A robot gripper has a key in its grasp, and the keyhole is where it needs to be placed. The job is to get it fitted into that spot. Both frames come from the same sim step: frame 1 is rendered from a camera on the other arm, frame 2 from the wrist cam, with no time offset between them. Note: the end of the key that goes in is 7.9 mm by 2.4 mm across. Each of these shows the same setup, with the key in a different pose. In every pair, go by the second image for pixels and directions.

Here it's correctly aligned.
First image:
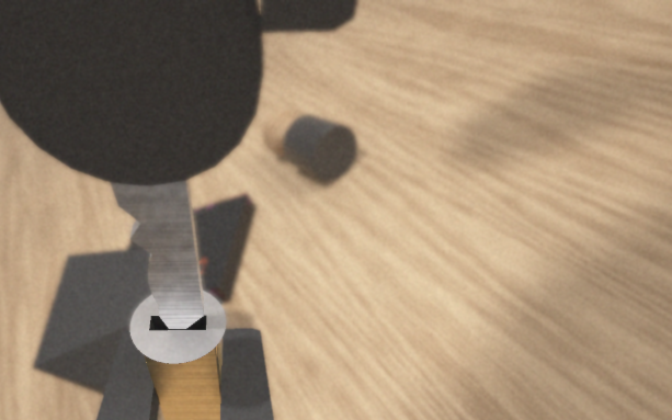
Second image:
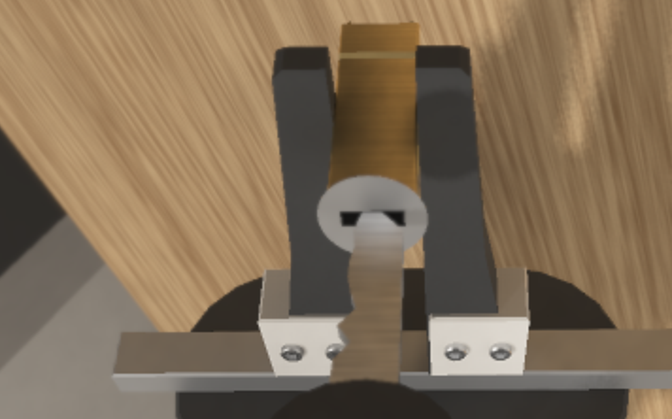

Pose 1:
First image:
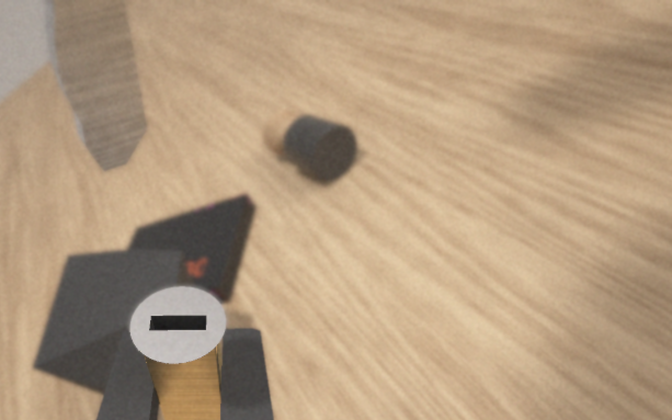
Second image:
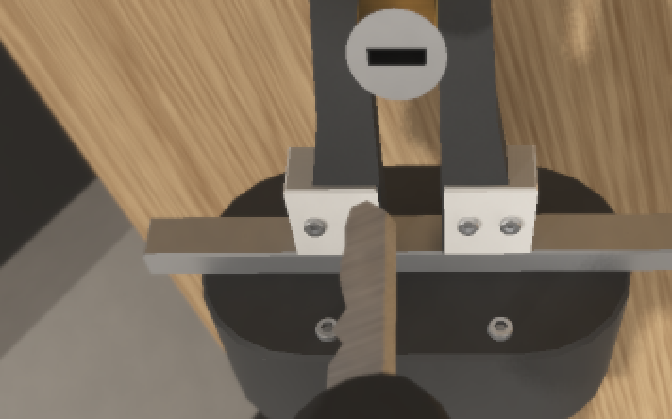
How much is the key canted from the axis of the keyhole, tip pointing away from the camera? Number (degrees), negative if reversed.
-2.4
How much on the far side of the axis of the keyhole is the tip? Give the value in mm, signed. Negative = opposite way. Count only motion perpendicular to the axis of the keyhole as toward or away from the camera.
0.9
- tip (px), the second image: (364, 209)
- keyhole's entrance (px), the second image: (396, 56)
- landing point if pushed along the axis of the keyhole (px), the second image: (372, 60)
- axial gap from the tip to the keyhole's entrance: 27.3 mm

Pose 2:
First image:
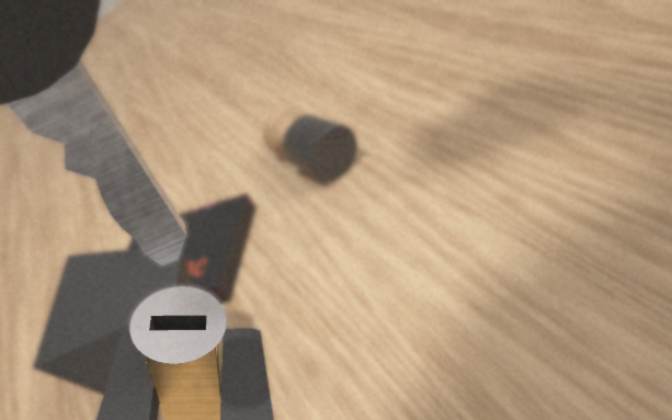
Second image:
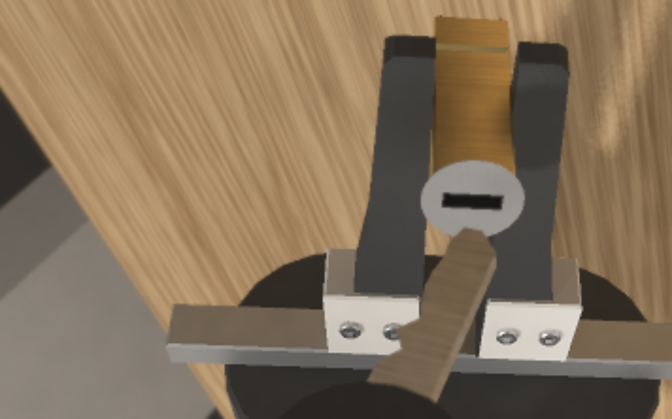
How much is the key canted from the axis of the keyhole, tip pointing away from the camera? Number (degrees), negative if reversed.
1.5
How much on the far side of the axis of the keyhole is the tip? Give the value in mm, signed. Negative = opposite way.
-3.8
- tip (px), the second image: (473, 236)
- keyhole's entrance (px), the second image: (472, 201)
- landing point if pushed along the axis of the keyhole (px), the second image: (472, 179)
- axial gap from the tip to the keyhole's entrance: 9.6 mm

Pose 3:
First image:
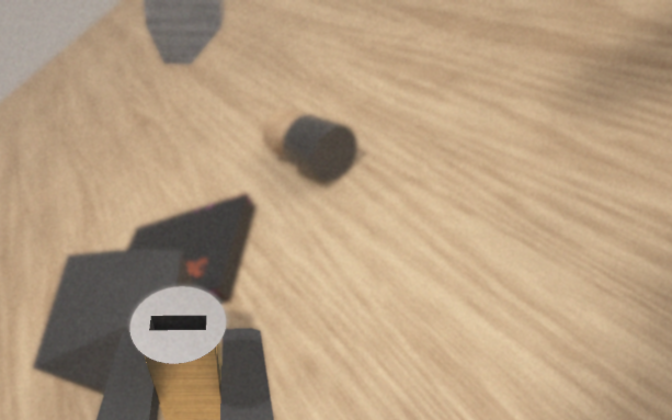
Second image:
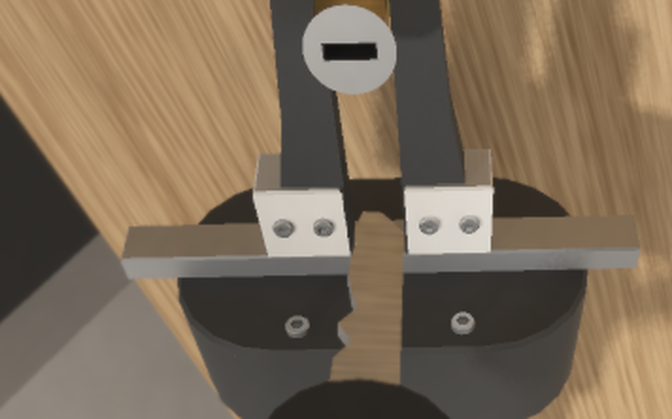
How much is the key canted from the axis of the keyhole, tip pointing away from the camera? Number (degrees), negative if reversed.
-3.8
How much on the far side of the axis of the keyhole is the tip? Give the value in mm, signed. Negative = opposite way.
-1.7
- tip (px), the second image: (372, 219)
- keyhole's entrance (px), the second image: (349, 51)
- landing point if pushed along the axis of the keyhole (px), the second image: (379, 44)
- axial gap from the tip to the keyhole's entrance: 36.4 mm

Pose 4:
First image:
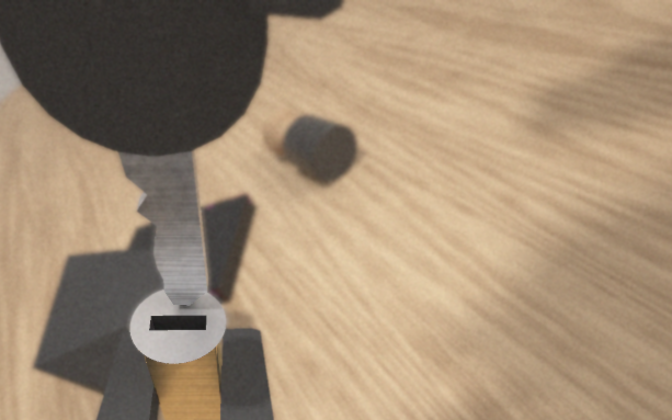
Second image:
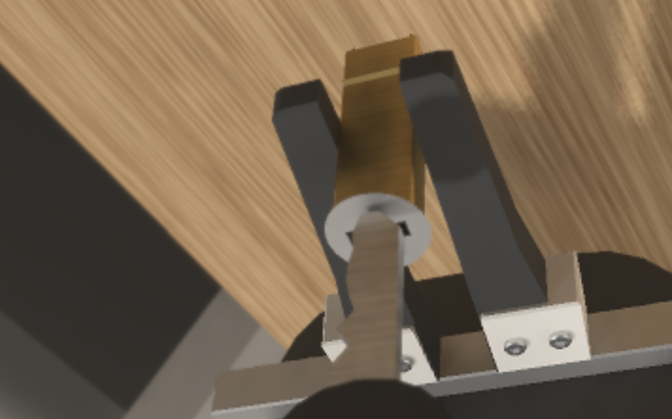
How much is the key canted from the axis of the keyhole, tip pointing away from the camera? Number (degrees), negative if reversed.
0.0
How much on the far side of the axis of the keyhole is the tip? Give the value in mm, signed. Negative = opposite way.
-3.6
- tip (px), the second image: (372, 219)
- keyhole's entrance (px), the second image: (378, 233)
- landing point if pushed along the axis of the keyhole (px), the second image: (372, 212)
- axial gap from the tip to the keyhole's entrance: 1.1 mm
